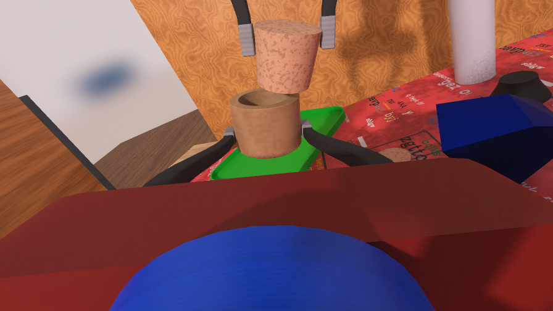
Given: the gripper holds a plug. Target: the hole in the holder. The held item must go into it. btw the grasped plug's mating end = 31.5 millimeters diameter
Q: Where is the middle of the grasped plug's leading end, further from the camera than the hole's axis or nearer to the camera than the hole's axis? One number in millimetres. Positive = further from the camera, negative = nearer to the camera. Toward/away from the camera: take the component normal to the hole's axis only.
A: -9.6
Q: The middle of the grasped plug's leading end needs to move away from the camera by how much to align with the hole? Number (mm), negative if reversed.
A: +9.6
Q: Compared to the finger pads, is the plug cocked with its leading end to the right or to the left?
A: Left
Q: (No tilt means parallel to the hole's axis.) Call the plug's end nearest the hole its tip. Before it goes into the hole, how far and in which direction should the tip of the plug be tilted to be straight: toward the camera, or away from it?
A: 8° toward the camera
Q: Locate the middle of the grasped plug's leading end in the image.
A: [283, 82]
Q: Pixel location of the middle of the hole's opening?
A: [264, 96]
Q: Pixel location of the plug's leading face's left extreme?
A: [257, 81]
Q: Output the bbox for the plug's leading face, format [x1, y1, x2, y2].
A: [257, 72, 309, 93]
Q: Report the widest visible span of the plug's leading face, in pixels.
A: 52 px
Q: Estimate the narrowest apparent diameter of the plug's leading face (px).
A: 20 px
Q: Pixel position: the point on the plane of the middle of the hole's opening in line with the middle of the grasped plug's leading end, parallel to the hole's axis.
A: [284, 99]
